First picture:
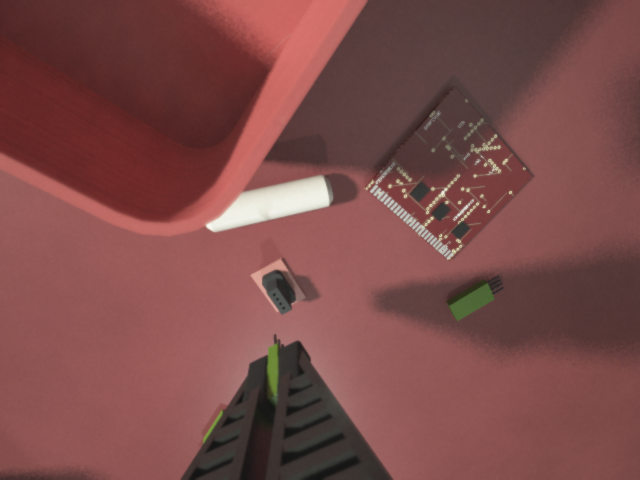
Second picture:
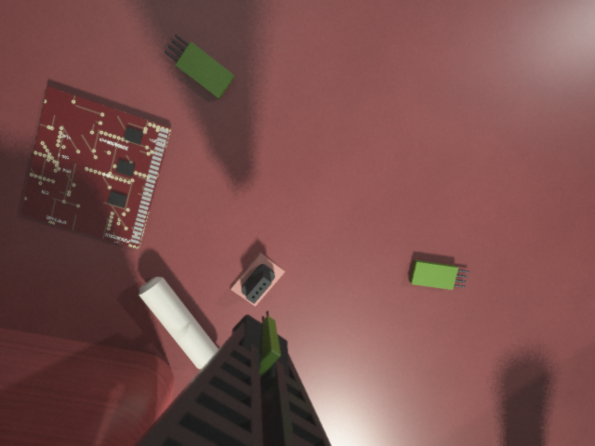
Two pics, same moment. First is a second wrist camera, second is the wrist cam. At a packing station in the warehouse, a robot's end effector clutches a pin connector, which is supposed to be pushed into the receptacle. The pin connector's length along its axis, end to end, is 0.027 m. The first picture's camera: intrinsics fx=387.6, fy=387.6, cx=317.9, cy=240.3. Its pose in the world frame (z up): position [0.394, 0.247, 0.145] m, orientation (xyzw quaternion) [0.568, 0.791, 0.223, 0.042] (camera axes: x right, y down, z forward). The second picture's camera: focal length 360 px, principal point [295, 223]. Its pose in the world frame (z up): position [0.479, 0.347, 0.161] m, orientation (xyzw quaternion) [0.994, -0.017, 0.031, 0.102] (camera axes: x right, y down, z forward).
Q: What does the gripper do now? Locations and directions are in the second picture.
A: It's lined up and straight, so slide it straight in.

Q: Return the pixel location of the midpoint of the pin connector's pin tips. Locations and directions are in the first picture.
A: [280, 342]

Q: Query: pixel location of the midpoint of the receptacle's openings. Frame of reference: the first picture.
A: [279, 301]

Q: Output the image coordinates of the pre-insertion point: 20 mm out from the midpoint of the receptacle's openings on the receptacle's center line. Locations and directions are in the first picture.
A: [280, 334]

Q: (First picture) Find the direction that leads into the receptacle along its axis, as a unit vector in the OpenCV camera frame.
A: [-0.11, -0.44, 0.89]

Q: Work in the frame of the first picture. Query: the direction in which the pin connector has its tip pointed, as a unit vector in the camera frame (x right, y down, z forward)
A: [-0.11, -0.44, 0.89]

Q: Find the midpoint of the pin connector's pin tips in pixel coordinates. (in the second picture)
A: [260, 319]

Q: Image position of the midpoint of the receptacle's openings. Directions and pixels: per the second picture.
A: [258, 290]

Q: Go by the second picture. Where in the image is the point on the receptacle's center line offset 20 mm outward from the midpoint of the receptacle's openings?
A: [260, 313]

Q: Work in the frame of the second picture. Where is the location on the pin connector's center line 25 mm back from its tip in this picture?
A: [264, 361]

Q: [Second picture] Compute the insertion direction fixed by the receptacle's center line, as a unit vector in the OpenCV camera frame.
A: [-0.13, -0.26, 0.96]

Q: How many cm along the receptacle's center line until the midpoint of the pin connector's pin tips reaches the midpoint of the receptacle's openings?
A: 2.46 cm

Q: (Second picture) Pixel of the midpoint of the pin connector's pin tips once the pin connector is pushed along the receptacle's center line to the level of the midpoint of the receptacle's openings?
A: [258, 290]

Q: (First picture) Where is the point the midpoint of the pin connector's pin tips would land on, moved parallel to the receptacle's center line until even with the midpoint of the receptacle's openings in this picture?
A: [279, 301]
